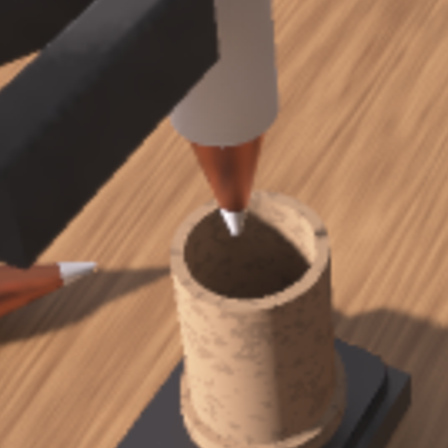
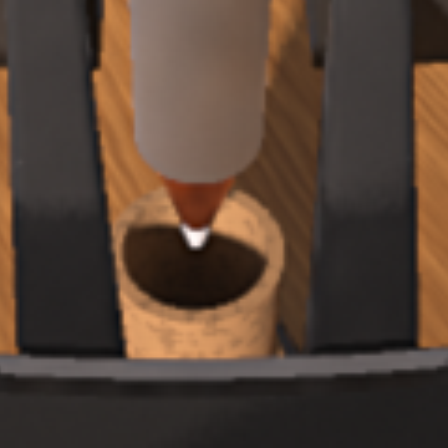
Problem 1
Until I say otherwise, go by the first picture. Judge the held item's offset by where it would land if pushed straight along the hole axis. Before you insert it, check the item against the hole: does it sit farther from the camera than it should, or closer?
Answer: Closer

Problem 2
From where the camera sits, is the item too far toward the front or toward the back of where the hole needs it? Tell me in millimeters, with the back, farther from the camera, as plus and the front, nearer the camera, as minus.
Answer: -1 mm

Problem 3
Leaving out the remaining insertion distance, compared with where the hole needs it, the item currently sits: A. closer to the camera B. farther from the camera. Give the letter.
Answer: A

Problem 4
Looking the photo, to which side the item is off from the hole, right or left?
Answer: Left
